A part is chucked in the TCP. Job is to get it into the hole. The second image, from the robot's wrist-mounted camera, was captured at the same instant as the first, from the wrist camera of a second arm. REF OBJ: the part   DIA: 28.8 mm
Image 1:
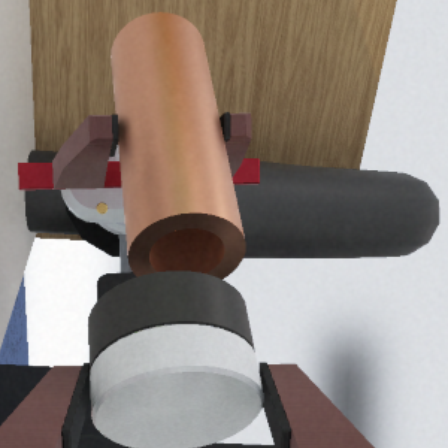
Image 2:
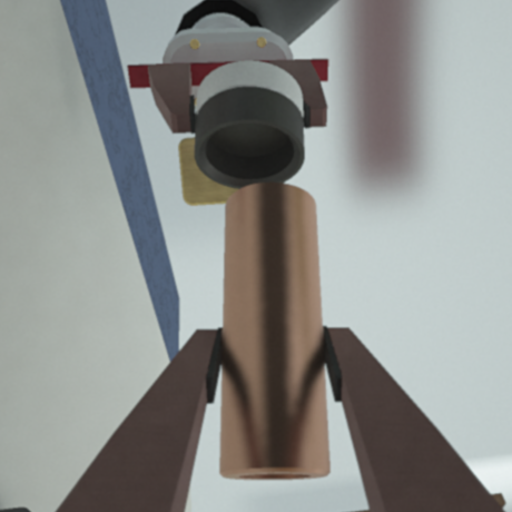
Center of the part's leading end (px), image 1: (187, 254)
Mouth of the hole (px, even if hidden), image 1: (167, 321)
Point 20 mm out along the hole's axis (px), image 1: (159, 254)
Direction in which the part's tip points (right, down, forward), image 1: [0.09, 0.82, -0.56]
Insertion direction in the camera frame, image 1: [0.09, 0.82, -0.56]
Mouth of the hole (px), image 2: (249, 158)
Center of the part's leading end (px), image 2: (270, 209)
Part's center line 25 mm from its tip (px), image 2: (271, 281)
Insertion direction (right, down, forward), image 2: [-0.01, -0.93, 0.38]
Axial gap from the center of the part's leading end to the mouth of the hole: 19.2 mm
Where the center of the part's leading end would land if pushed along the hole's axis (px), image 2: (269, 158)
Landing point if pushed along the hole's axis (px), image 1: (196, 318)
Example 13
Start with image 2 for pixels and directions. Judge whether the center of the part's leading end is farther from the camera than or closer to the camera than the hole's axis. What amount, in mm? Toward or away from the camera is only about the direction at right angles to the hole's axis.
0.5 mm farther
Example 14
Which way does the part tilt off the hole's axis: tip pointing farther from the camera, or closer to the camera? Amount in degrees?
0 degrees
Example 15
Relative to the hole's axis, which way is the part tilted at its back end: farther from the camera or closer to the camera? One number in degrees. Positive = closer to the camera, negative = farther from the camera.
0
